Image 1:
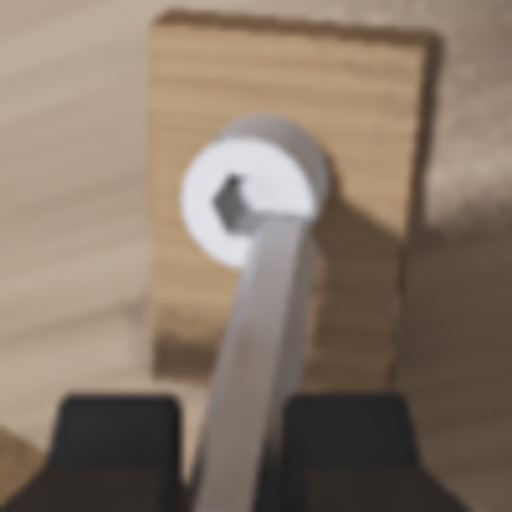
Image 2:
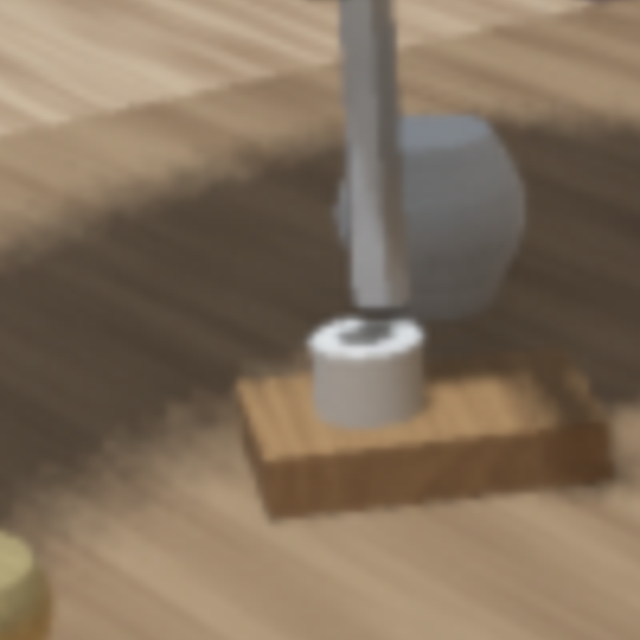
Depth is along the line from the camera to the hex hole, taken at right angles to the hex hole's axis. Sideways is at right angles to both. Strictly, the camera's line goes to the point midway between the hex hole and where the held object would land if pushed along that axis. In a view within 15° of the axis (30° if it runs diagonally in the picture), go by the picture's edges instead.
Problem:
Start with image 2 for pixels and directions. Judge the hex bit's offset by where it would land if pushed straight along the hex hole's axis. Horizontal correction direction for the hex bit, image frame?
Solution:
left
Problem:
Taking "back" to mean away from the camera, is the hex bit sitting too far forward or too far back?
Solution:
too far back
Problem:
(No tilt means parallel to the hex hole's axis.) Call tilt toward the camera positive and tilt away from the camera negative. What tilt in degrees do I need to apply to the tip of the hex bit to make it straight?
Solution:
-7°
